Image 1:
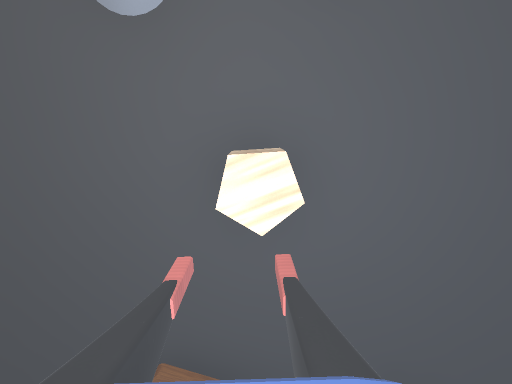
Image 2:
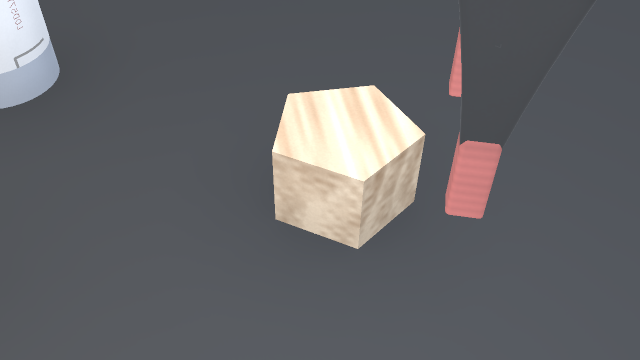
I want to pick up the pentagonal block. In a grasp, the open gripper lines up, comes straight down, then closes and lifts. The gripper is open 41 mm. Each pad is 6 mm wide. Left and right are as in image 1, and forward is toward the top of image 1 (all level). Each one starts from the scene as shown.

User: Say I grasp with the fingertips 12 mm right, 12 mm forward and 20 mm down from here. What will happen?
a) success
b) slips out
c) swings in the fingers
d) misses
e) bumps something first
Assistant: b

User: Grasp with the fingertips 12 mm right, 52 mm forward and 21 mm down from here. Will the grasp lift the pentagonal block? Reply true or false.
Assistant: true

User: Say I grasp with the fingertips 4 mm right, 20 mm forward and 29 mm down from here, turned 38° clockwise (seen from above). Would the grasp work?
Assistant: Yes

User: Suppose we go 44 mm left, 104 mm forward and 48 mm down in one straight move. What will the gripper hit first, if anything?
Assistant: The pentagonal block
